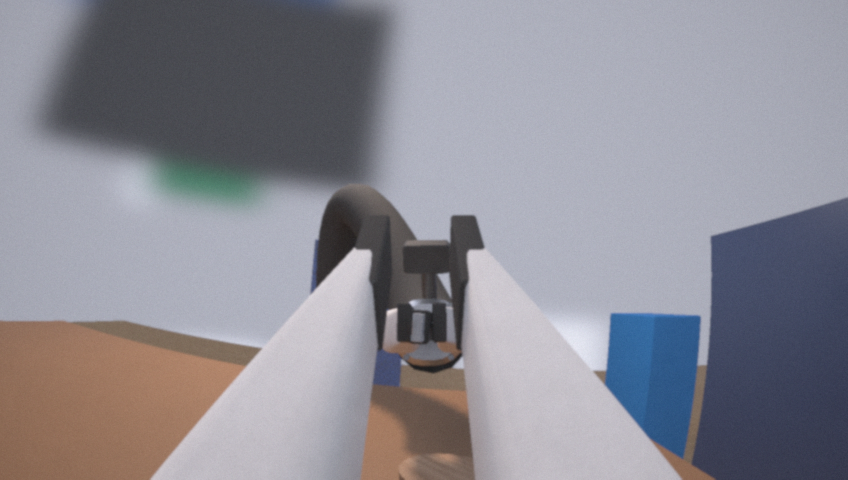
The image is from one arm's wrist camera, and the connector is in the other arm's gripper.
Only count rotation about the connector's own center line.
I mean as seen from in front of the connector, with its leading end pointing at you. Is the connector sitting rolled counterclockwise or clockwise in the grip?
clockwise
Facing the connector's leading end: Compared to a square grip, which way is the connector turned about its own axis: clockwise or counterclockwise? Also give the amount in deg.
clockwise, 5°
